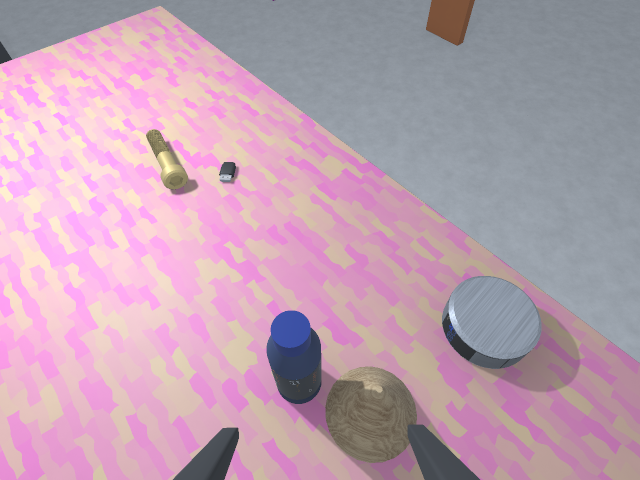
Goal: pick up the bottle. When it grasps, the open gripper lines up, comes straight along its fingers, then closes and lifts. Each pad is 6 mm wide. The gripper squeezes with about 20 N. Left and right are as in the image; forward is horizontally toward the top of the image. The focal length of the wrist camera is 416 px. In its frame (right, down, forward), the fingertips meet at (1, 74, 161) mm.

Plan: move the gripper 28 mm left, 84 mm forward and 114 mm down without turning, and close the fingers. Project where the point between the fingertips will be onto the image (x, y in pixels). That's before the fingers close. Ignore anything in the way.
(284, 338)

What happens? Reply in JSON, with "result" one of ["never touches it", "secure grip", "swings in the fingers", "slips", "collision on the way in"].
{"result": "secure grip"}

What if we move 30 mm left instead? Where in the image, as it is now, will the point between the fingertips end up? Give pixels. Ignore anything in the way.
(246, 432)

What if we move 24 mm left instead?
(261, 432)

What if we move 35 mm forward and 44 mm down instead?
(323, 376)
